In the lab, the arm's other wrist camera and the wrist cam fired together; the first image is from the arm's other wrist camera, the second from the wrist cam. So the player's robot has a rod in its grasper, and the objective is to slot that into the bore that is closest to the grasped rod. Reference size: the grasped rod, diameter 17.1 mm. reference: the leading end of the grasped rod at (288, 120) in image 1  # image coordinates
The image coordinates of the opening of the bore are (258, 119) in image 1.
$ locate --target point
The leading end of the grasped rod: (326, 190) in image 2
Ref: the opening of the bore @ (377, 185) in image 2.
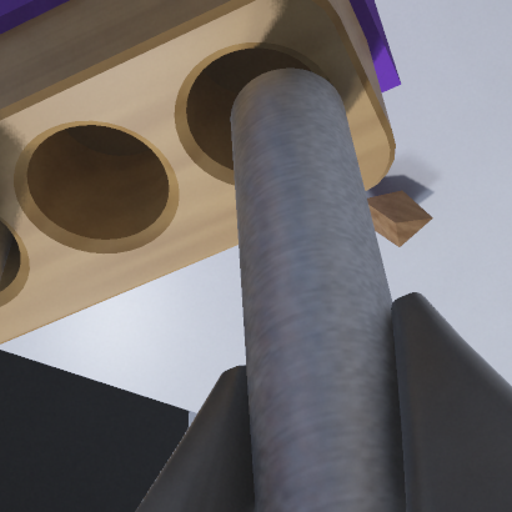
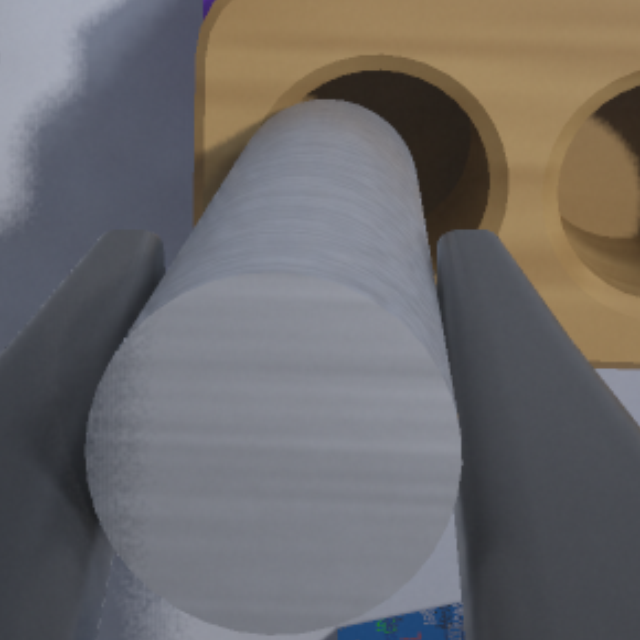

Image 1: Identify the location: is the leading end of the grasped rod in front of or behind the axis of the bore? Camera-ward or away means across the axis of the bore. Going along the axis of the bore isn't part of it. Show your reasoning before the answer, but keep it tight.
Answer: Leading end at (288, 120), bore at (258, 119)
Gap along the axis ≈ 3.7 mm
Pushed straight in, it lands at (287, 108)
Its miss has a component of 9.9 px toward the viewer
Scale that way ≈ 5.85 px/mm
Offset = 9.9 / 5.85 = 1.7 mm
=> in front
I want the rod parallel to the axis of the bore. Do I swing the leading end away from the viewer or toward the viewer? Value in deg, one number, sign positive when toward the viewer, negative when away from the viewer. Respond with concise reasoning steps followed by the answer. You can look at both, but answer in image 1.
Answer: Leading end at (288, 120)
50 mm back along its center line: (326, 368)
If it were straight, that would be at (314, 358)
The difference has a component of 11.5 px away from the viewer
At about 6.59 px/mm, that's 11.5 / 6.59 = 1.7 mm
Its rear end leans asin(1.7 / 50) = 2° that way, so its leading end points toward the viewer
=> -2
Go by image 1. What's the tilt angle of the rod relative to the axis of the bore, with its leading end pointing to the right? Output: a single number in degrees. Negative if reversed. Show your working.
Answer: Leading end at (288, 120)
50 mm back along its center line: (326, 368)
If it were straight, that would be at (314, 358)
The difference has a component of 12.1 px to the right
At about 9.42 px/mm, that's 12.1 / 9.42 = 1.3 mm
Its rear end leans asin(1.3 / 50) = 1° that way, so its leading end points to the left
=> -1
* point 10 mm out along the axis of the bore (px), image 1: (260, 154)
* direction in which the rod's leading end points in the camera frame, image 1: [-0.15, -0.67, 0.72]
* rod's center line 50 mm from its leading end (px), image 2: (300, 322)
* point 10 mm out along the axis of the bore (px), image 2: (378, 207)
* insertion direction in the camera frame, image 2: [0.00, -0.18, 0.98]
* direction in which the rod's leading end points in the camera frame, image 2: [0.01, -0.14, 0.99]
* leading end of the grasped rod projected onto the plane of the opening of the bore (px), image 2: (327, 182)
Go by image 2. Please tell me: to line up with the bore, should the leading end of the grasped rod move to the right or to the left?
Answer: right
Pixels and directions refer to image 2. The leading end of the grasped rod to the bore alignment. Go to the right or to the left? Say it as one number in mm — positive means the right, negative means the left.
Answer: 4.8
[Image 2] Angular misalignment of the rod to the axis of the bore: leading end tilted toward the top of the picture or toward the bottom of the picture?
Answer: down
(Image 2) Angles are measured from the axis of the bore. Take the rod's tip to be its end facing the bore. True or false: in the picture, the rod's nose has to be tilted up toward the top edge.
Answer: True
